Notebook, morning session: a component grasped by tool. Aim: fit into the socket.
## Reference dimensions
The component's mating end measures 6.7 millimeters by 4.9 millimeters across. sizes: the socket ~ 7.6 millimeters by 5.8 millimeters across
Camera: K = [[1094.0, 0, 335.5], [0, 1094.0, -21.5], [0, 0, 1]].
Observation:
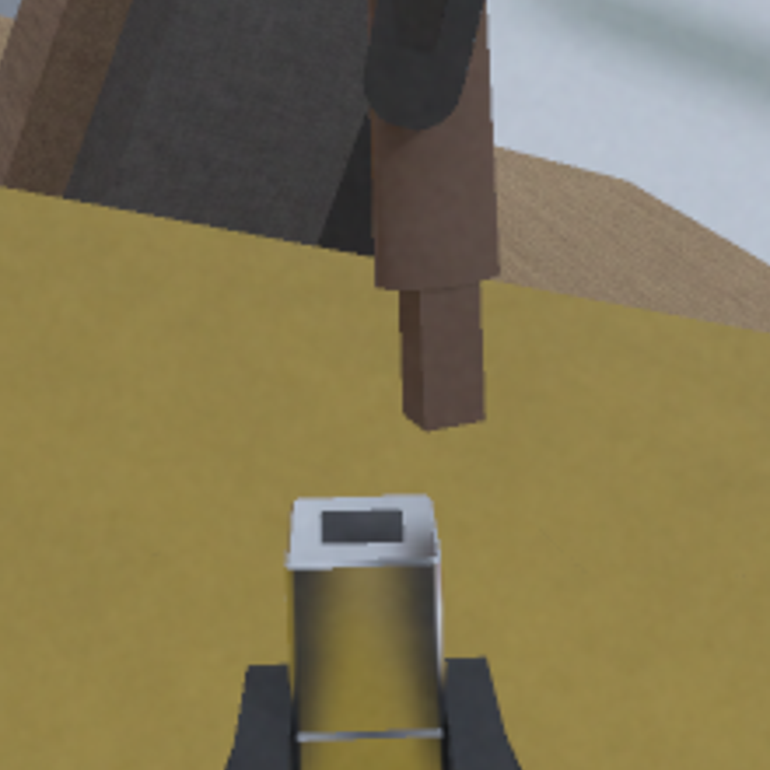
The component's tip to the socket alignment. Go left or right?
left
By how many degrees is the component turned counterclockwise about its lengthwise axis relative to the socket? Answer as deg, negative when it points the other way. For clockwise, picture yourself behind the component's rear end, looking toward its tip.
+22
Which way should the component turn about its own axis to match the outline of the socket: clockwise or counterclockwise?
clockwise
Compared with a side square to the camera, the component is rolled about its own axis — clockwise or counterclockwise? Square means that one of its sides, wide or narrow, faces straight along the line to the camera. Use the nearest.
counterclockwise
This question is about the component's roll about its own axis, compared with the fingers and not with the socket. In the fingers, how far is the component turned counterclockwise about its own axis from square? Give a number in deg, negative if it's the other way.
+31
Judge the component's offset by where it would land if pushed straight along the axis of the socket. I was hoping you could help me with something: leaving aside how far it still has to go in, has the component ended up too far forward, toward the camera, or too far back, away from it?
back
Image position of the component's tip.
(444, 418)
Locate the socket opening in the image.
(361, 526)
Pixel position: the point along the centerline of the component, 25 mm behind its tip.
(434, 164)
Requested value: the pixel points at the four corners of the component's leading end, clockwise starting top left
(403, 416), (461, 405), (485, 421), (425, 432)
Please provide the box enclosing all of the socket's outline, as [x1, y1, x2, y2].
[319, 509, 405, 545]
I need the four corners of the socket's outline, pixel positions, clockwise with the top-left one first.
(320, 511), (401, 509), (405, 542), (319, 545)
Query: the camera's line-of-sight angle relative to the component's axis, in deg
70°
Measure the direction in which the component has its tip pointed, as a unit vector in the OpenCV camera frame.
[0.04, 1.00, -0.04]
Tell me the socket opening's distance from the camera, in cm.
11.2 cm
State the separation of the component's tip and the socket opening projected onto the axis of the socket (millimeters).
6.0 mm
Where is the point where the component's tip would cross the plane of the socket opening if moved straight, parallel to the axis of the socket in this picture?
(446, 479)
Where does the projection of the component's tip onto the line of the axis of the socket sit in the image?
(359, 461)
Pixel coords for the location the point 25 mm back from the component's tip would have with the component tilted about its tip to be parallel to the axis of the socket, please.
(434, 167)
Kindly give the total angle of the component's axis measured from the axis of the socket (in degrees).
3°
